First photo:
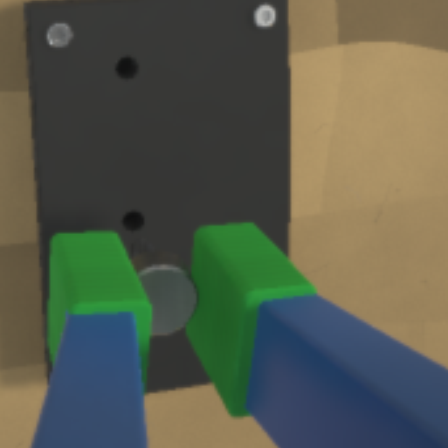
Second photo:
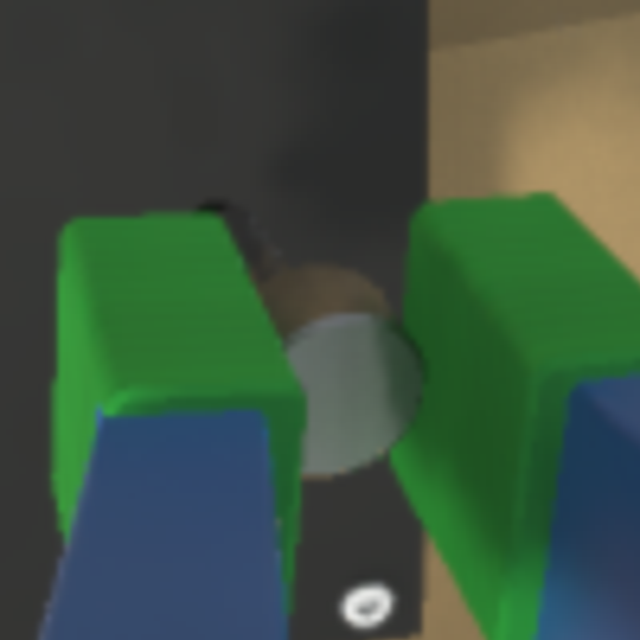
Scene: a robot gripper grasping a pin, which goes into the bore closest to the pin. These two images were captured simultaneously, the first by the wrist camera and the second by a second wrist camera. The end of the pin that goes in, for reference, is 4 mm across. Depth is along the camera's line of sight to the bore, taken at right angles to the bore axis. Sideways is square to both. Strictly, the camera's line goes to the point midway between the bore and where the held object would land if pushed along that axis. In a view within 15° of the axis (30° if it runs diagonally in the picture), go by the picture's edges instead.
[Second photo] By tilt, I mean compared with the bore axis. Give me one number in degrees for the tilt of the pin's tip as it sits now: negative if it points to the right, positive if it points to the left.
+3°

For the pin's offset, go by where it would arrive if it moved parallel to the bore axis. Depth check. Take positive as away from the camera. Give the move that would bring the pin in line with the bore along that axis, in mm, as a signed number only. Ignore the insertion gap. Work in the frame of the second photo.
+2.5

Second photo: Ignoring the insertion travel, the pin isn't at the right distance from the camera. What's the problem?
It's too close to the camera.

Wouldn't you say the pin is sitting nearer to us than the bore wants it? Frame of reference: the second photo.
Yes

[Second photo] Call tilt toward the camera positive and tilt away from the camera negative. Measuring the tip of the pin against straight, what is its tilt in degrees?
+5°

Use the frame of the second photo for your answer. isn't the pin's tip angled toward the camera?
yes

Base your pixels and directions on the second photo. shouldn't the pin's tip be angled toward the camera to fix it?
no
